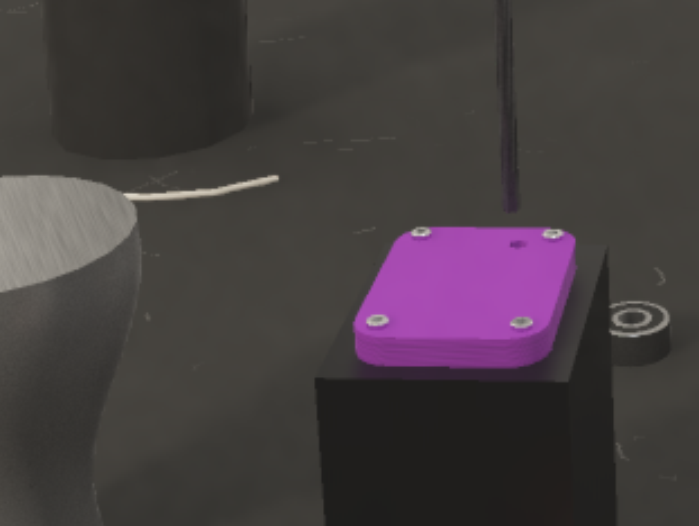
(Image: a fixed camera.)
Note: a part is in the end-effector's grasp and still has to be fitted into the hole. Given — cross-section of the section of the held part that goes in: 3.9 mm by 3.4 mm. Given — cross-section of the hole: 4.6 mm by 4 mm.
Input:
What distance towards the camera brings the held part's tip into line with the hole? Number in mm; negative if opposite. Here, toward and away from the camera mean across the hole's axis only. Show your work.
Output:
Lower end at [511, 210], hole at [518, 244]
Gap along the axis ≈ 11.0 mm
Pushed straight in, it lands at [513, 255]
Its miss has a component of 10.6 px towards the camera
Scale that way ≈ 1.83 px/mm
Offset = 10.6 / 1.83 = 5.8 mm
Answer: -5.8
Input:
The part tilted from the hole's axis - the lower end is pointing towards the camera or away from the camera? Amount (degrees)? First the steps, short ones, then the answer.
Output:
If it were straight, the part would be seen about 67° from end-on
It's seen about 67° from end-on
Its top leans 67 - 67 = 0°
Answer: 0 degrees
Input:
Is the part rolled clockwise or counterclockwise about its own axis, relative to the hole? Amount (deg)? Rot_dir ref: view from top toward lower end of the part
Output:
Can't tell exactly from this view: somewhere between 55 degrees clockwise and 4 degrees counterclockwise. A closer look or another angle would help.
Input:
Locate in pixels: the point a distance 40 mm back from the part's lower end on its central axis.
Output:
[503, 41]
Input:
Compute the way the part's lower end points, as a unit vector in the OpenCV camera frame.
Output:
[0.02, 0.97, 0.25]
